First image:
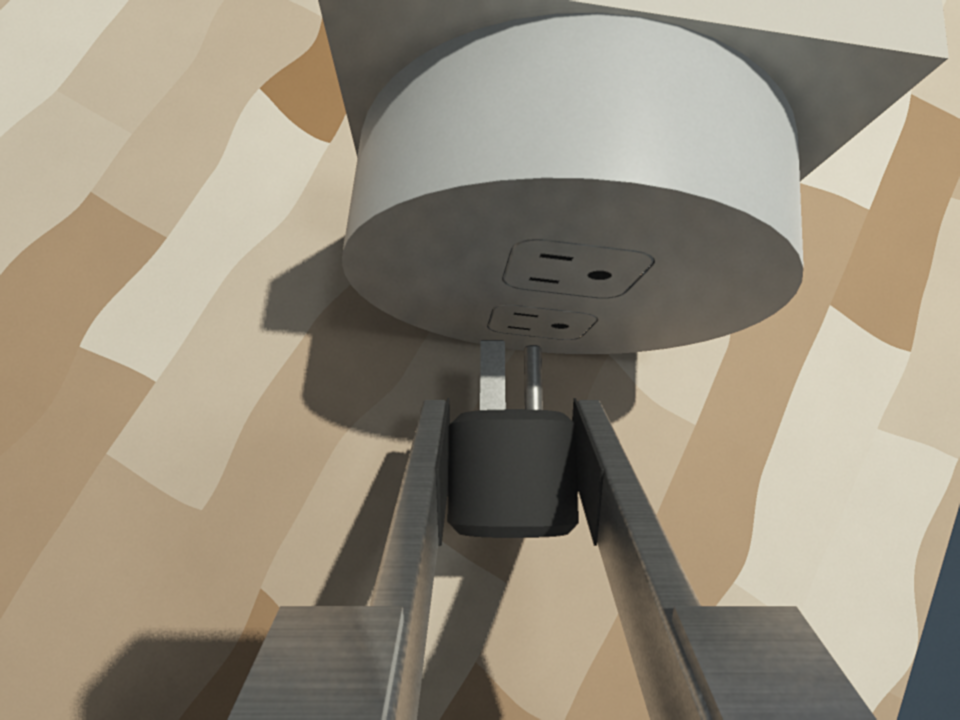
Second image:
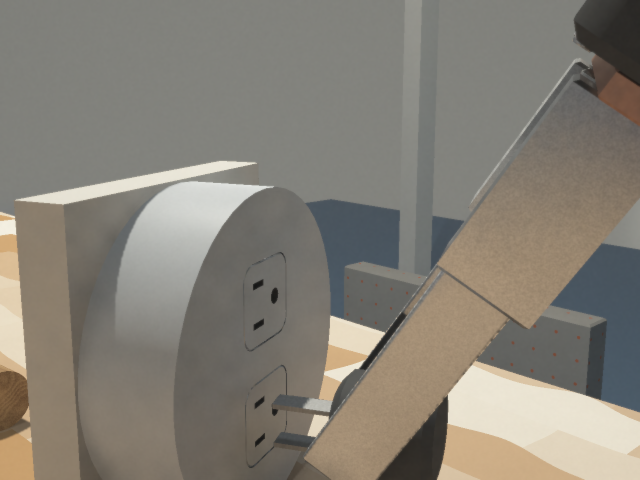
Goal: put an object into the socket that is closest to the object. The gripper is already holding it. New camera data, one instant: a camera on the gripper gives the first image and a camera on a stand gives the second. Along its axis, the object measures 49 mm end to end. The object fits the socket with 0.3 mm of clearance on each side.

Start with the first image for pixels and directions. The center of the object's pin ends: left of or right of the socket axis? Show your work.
Tip at [511, 346], socket at [540, 323]
Gap along the axis ≈ 9.4 mm
Pushed straight in, it lands at [513, 313]
Its miss has a component of 27.0 px left
Scale that way ≈ 3.56 px/mm
Offset = 27.0 / 3.56 = 7.6 mm
So: left

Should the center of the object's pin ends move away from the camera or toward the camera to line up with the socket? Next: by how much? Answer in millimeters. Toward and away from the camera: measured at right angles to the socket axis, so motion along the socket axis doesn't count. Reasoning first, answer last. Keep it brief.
The first image: tip at [511, 346], socket at [540, 323]
The second image: tip at [281, 411], socket at [267, 414]
Let g be the gap along the axis, d the offset away from the first image's camera, and s the offset to the right in the first image
s ≈ -7.6 mm
In the first image it looks 6.6 mm out along the axis: 0.95 g + 0.31 d + 0.01 s = 6.6
In the second image it looks -1.6 mm across the axis (down is positive): 0.81 d - 0.58 s = -1.6
Solving: g = 9.4 mm, d = -7.4 mm
So: away, 7.4 mm

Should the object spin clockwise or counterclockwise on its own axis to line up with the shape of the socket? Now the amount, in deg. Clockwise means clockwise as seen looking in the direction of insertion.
clockwise, 5 deg

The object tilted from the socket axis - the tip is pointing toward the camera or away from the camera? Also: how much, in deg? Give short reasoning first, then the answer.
If it were straight, the object would be seen about 75° from end-on
It's seen about 75° from end-on
Its rear end leans 75 - 75 = 0°
So: 0 deg

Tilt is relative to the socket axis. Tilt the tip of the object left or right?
Right
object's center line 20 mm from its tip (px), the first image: [511, 420]
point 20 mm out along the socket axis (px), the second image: [324, 425]
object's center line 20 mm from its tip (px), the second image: [344, 420]
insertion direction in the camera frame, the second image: [-0.92, -0.08, 0.38]
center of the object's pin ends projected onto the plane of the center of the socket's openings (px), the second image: [254, 406]
